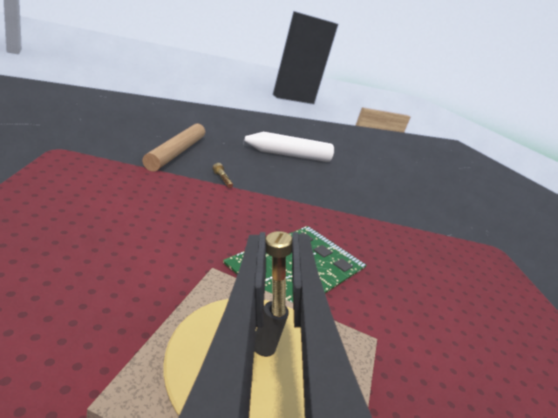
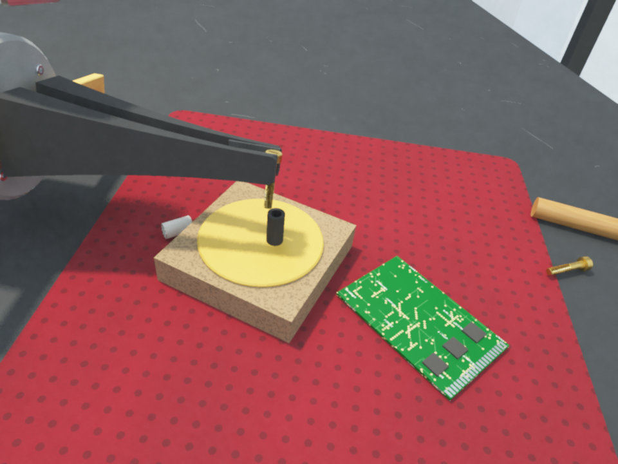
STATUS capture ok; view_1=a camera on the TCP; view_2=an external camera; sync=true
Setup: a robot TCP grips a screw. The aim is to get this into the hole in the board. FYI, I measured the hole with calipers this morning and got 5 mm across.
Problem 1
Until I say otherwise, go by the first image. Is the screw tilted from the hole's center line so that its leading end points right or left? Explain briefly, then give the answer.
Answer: Leading end at (279, 312)
20 mm back along its center line: (279, 257)
If it were straight, that would be at (297, 259)
The difference has a component of 18.1 px left
At about 3.61 px/mm, that's 18.1 / 3.61 = 5.0 mm
Its rear end leans asin(5.0 / 20) = 14° that way, so its leading end points right
Answer: right
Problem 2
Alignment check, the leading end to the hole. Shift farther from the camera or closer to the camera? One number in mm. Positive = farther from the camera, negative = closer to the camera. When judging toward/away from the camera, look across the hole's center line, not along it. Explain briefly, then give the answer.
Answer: The first image: leading end at (279, 312), hole at (276, 309)
The second image: leading end at (267, 207), hole at (276, 213)
Let g be the gap along the axis, d the offset away from the first image's camera, and s the offset to the right in the first image
s ≈ 0.9 mm
In the first image it looks -0.4 mm out along the axis: 0.75 g + 0.66 d = -0.4
In the second image it looks -4.0 mm across the axis (right is positive): 0.93 d - 0.37 s = -4.0
Solving: g = 2.9 mm, d = -3.9 mm
Answer: 3.9
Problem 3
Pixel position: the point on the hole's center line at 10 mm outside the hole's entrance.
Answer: (284, 285)
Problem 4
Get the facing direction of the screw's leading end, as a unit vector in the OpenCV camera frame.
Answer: [0.00, 0.88, 0.47]
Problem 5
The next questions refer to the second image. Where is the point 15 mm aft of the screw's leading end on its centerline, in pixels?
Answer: (271, 176)
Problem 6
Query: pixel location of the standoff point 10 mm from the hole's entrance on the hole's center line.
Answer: (277, 196)
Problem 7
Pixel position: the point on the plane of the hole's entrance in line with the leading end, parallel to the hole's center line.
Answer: (267, 212)
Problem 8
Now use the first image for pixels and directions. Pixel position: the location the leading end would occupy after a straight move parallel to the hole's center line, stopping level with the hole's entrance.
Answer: (276, 319)
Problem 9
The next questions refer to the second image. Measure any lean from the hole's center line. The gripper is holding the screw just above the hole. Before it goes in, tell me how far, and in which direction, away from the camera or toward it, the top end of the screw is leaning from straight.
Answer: 15 degrees, away from the camera
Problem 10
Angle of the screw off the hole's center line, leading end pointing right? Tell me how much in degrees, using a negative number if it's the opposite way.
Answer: -3
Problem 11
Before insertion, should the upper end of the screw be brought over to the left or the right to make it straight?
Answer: left
